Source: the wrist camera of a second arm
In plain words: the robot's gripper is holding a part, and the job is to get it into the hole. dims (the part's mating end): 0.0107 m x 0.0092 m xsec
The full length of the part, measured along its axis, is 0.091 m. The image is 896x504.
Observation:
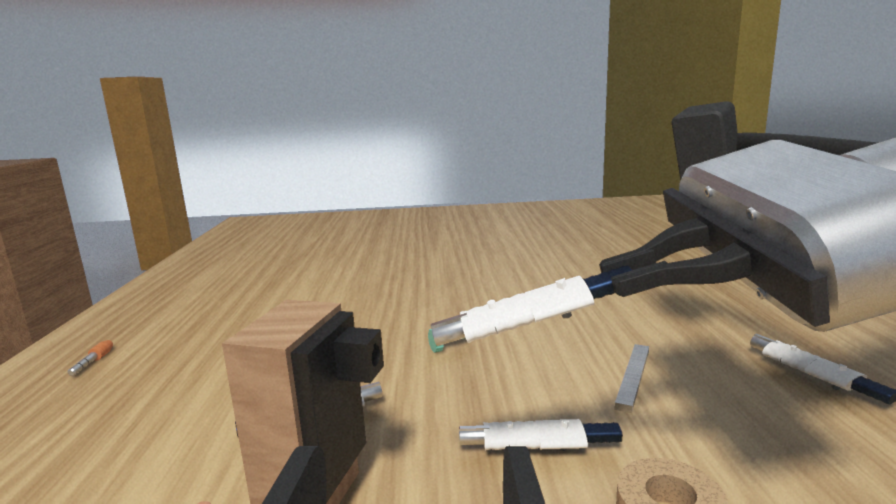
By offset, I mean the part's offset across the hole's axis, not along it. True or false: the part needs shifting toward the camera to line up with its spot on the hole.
False

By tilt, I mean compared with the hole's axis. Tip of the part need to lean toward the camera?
No

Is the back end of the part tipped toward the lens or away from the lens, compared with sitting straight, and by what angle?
Away from the lens, 7°

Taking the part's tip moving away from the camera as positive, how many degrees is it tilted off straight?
-7°

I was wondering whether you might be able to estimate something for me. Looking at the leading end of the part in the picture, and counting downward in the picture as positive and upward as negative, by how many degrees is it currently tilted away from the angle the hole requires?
+21°

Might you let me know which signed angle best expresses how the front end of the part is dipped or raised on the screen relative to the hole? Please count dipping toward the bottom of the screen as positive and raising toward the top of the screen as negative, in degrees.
+21°

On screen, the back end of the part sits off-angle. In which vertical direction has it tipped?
Up

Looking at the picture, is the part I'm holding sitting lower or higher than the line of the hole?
higher

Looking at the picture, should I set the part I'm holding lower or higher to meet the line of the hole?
lower
